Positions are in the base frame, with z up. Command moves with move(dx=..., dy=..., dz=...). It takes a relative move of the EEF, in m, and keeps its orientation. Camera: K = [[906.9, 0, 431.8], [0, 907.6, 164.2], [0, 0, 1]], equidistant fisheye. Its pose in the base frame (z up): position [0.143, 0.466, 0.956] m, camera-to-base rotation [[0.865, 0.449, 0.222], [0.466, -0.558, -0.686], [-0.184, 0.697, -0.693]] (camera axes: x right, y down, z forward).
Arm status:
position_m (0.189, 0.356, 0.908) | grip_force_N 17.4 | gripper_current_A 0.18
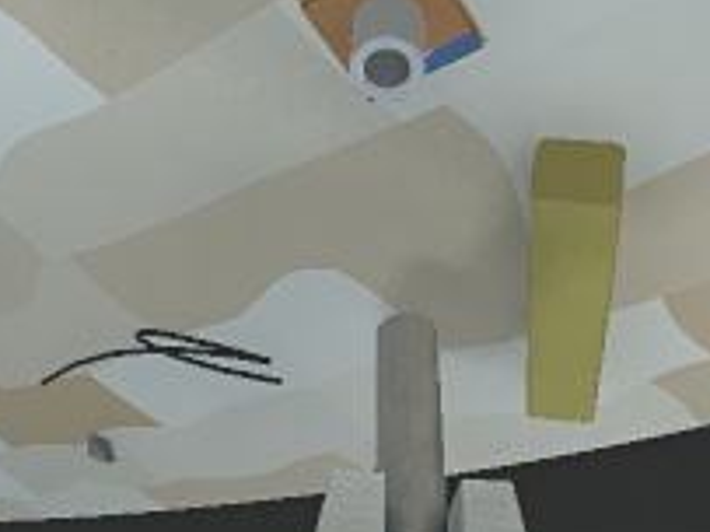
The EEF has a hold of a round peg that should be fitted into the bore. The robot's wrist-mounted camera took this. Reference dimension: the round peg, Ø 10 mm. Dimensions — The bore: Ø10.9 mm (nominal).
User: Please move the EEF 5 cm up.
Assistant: move(dx=0.000, dy=0.000, dz=0.050)
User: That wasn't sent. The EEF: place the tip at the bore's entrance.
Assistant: move(dx=-0.014, dy=-0.017, dz=-0.076)
